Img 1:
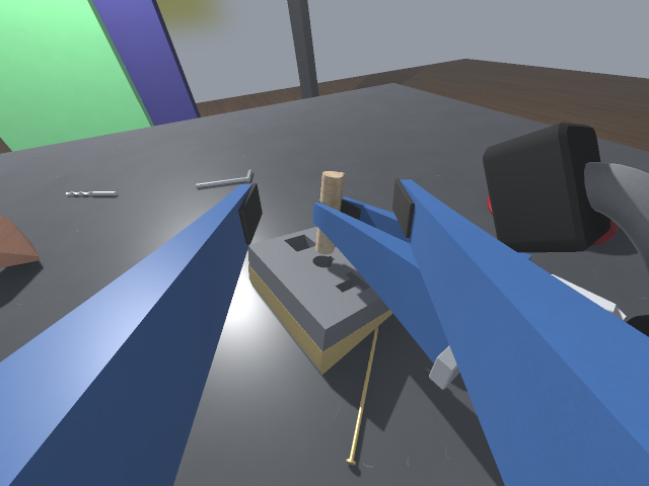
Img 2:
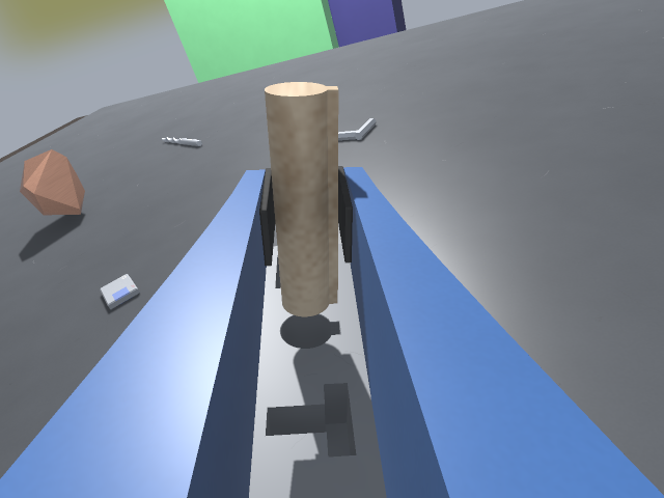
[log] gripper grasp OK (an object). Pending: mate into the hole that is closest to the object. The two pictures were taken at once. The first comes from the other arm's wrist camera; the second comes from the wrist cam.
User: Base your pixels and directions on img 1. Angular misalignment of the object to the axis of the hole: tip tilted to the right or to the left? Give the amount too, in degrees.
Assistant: 0°
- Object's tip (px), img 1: (324, 249)
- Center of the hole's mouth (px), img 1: (323, 261)
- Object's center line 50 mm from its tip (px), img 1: (331, 185)
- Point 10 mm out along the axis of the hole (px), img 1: (324, 250)
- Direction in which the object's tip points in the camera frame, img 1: [-0.12, 0.87, 0.48]
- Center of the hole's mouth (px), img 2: (306, 329)
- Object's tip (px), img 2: (305, 301)
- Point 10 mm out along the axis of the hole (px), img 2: (305, 302)
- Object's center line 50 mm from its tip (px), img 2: (297, 123)
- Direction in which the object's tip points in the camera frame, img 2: [0.00, 0.85, 0.53]
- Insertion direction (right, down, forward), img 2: [0.00, 0.85, 0.53]
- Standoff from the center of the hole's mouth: 10.8 mm
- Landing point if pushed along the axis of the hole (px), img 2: (307, 329)
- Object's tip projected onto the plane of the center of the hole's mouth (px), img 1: (323, 261)
